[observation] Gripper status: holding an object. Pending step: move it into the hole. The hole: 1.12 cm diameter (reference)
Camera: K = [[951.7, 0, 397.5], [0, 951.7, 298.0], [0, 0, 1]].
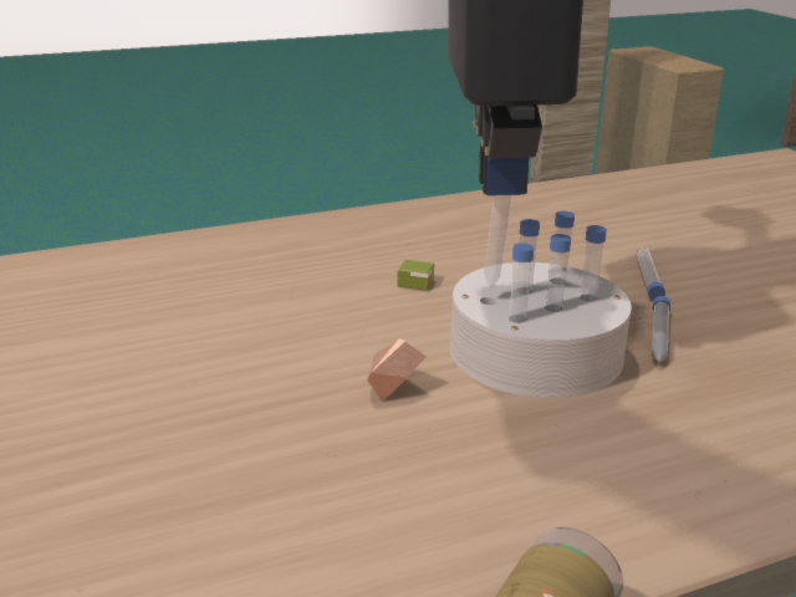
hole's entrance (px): (488, 300)
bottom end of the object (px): (490, 287)
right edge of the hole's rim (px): (497, 301)
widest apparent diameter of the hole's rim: 18 px
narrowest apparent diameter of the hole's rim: 8 px
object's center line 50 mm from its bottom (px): (500, 212)
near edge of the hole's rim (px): (488, 304)
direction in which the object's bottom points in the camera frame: [-0.08, 0.91, 0.42]
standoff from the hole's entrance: 9 mm
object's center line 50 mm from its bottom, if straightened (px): (495, 212)
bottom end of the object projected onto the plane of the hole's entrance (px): (489, 300)
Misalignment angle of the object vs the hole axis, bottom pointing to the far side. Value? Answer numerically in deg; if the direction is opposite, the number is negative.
-1
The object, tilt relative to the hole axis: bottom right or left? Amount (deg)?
left, 3 degrees
